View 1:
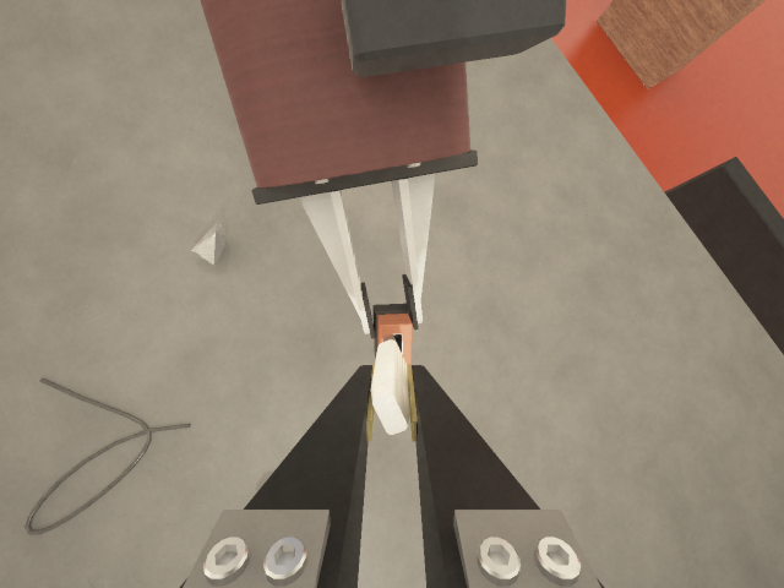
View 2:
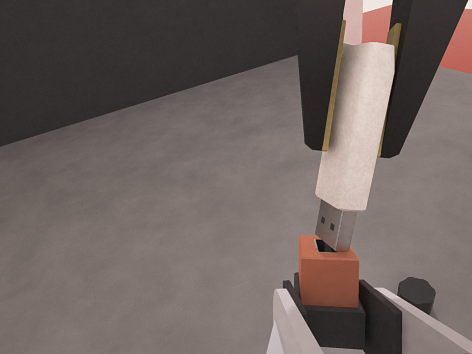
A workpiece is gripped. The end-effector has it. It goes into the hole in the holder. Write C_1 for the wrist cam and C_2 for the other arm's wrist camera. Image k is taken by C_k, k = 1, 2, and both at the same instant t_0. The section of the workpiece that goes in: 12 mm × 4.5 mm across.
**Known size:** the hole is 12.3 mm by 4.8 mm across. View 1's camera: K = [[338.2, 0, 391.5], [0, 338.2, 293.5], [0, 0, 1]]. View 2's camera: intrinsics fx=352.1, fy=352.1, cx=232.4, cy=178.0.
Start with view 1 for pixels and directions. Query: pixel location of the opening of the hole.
(396, 346)
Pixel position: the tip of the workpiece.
(393, 346)
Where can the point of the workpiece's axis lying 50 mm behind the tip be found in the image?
(390, 408)
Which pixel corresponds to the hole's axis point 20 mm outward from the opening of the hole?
(403, 369)
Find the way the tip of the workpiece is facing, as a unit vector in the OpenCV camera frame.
[0.02, -0.23, 0.97]
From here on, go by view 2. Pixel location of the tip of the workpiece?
(331, 242)
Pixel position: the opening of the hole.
(325, 245)
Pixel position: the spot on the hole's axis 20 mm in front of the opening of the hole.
(326, 176)
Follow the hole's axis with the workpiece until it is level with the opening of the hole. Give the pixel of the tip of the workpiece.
(331, 246)
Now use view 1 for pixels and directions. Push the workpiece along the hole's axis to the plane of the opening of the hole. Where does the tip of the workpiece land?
(393, 345)
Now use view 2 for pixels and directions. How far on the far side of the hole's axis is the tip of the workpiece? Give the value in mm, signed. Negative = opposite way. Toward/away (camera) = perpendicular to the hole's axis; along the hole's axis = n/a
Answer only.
-0.5
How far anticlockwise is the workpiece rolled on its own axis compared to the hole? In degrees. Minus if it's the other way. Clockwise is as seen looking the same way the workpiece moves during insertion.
23
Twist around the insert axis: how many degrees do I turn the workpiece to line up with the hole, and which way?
23°, clockwise
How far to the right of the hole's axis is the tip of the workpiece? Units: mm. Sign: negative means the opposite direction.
1.6
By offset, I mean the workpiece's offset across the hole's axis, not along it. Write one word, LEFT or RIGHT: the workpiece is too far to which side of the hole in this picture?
RIGHT
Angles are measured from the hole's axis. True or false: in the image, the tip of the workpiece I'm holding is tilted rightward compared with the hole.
False
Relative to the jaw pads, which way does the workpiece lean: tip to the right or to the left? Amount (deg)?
left, 1°
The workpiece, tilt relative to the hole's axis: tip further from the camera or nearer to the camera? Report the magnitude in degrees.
further, 4°
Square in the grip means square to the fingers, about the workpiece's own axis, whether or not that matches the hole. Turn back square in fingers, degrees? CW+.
+23°
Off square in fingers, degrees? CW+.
-23°
